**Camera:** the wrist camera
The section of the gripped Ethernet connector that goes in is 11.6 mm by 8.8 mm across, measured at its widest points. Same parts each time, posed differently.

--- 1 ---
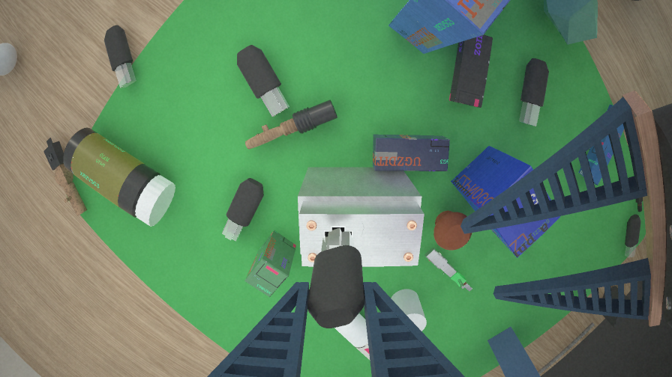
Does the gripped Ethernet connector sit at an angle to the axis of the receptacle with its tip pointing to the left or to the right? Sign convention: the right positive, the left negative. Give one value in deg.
1

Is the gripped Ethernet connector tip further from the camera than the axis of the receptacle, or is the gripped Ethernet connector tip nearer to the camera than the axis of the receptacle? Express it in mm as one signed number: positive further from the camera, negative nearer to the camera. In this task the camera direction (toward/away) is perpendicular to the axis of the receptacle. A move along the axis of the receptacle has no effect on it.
-6.0

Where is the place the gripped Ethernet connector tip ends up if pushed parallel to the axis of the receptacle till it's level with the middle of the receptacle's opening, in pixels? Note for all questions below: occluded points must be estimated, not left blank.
x=338, y=226

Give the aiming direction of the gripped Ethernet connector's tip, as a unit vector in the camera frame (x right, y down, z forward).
[0.03, -0.36, 0.93]

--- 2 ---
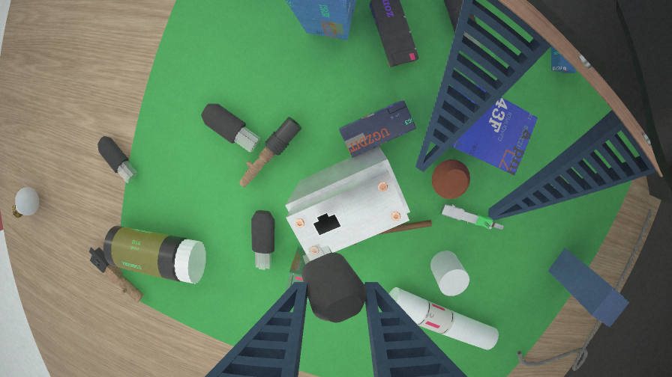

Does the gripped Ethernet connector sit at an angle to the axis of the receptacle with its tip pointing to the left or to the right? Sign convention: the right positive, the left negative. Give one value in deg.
-13

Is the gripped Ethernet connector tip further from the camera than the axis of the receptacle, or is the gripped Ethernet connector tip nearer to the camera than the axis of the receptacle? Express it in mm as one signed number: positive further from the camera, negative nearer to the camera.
2.6

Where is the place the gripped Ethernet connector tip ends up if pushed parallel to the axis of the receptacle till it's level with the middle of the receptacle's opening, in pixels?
x=323, y=228

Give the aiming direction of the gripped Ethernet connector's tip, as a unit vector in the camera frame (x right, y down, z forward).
[-0.22, -0.13, 0.97]

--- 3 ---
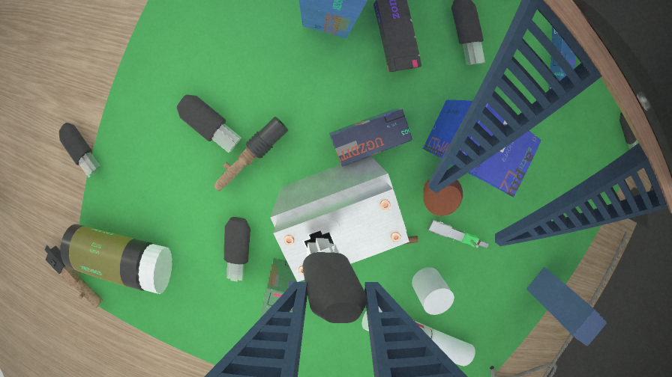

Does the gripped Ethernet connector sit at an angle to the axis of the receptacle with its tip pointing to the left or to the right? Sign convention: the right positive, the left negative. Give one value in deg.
-7

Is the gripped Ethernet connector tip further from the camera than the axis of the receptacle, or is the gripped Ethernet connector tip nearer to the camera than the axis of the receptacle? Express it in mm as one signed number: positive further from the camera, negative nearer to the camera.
-2.1

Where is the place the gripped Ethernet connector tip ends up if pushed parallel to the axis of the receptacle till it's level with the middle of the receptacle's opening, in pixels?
x=320, y=239

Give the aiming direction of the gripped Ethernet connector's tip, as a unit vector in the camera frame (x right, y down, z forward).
[-0.18, -0.22, 0.96]
